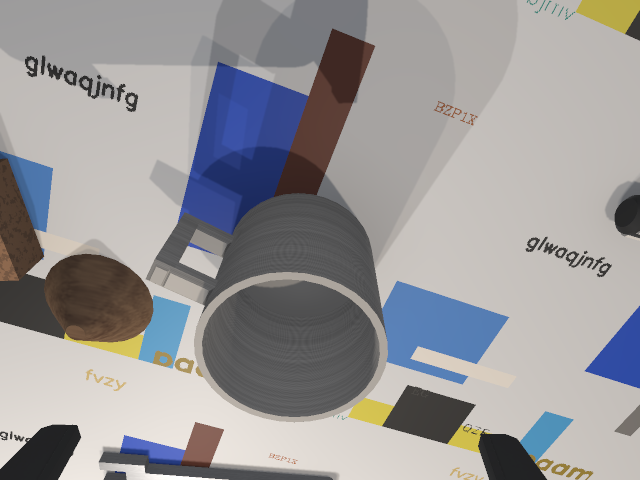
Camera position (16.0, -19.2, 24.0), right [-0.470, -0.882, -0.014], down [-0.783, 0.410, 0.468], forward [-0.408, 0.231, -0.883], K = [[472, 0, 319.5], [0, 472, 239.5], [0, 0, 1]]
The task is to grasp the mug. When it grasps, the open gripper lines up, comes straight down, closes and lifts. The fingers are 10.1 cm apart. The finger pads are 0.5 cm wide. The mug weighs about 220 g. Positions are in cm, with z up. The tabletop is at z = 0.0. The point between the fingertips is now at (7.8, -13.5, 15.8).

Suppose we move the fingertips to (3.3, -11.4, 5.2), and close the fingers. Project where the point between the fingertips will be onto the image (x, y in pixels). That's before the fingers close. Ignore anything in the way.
(308, 326)

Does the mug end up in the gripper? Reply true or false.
true

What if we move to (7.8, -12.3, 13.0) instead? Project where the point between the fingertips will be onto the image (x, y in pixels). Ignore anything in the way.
(253, 372)

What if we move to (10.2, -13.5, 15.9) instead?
(225, 373)

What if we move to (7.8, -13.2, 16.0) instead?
(270, 443)

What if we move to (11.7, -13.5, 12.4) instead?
(221, 249)
